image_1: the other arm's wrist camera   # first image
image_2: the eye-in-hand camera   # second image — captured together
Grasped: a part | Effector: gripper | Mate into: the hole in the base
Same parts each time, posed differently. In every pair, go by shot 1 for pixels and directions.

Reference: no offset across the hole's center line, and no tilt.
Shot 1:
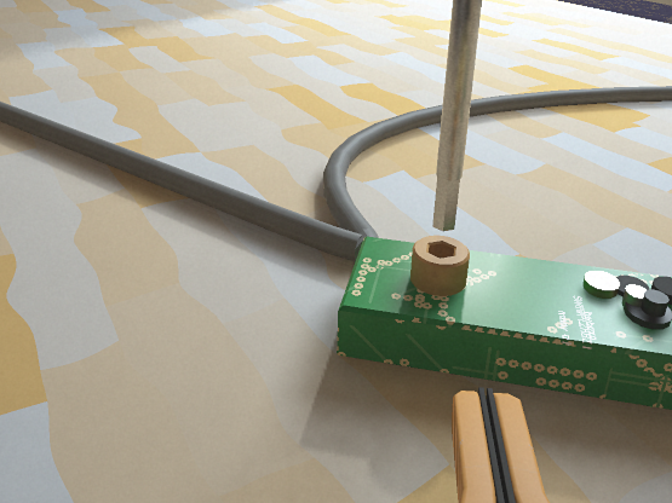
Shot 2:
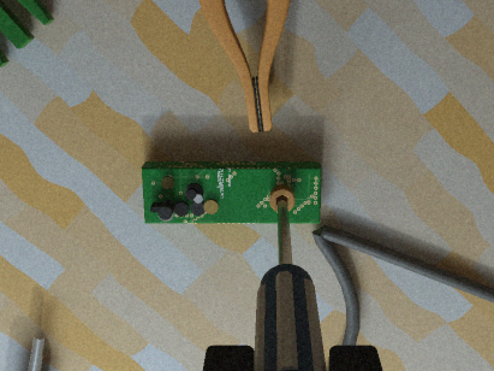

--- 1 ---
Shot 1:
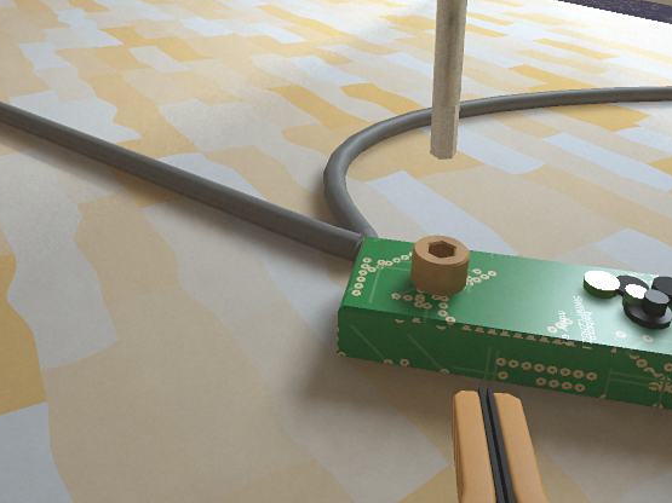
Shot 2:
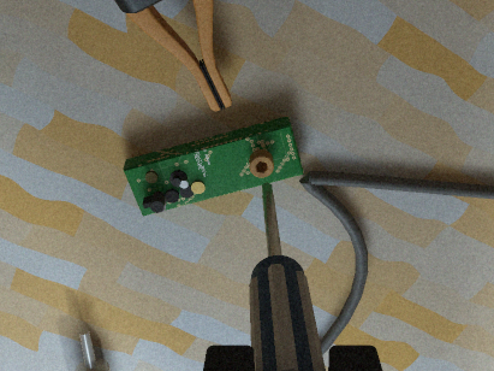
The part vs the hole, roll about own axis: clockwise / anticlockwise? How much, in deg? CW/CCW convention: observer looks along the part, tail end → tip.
15° clockwise
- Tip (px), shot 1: (443, 154)
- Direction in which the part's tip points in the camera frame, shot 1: [0.01, 0.86, 0.51]
